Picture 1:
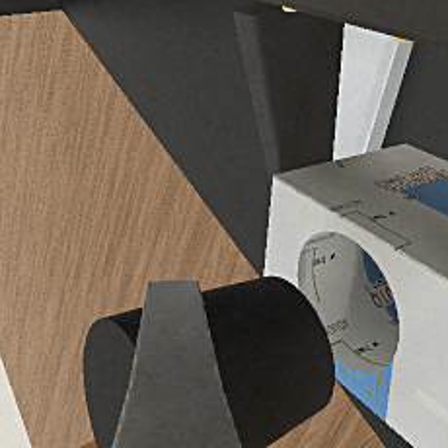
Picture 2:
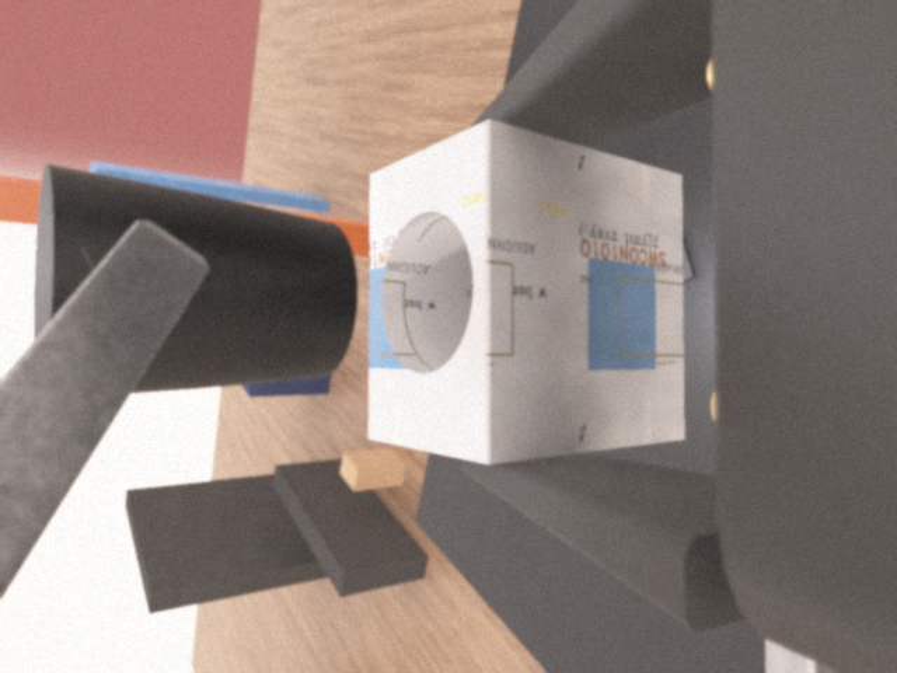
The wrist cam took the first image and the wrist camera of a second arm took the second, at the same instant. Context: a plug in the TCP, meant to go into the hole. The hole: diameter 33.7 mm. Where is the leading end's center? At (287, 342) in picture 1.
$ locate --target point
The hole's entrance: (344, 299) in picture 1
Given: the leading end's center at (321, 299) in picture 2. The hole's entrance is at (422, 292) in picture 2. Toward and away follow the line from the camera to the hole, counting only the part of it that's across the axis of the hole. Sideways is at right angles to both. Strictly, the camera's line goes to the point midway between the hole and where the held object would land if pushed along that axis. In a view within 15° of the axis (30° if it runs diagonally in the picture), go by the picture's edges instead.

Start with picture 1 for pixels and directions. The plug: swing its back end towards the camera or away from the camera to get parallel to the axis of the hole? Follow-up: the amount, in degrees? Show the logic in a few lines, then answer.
Leading end at (287, 342)
30 mm back along its center line: (183, 386)
If it were straight, that would be at (183, 386)
The difference has a component of 0.0 px away from the camera
At about 2.22 px/mm, that's 0.0 / 2.22 = 0.0 mm
Its back end leans asin(0.0 / 30) = 0° that way
Final answer: 0°
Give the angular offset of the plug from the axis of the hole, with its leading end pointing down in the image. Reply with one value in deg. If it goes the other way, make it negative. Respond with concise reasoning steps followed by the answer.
Leading end at (287, 342)
30 mm back along its center line: (183, 386)
If it were straight, that would be at (183, 386)
The difference has a component of 0.0 px up in the image
At about 5.48 px/mm, that's 0.0 / 5.48 = 0.0 mm
Its back end leans asin(0.0 / 30) = 0° that way
Final answer: 0
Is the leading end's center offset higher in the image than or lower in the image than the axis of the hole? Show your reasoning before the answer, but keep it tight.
Leading end at (287, 342), hole at (344, 299)
Gap along the axis ≈ 21.5 mm
Pushed straight in, it lands at (350, 315)
Its miss has a component of 17.0 px down in the image
Scale that way ≈ 4.51 px/mm
Offset = 17.0 / 4.51 = 3.8 mm
Final answer: lower
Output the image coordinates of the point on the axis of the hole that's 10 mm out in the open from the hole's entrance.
(316, 311)
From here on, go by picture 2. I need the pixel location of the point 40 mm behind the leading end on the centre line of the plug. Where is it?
(81, 285)
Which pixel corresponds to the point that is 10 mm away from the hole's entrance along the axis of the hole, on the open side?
(381, 289)
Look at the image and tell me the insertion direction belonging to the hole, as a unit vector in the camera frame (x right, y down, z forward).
[0.80, 0.02, 0.59]
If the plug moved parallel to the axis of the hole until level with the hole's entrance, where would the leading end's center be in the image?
(414, 305)
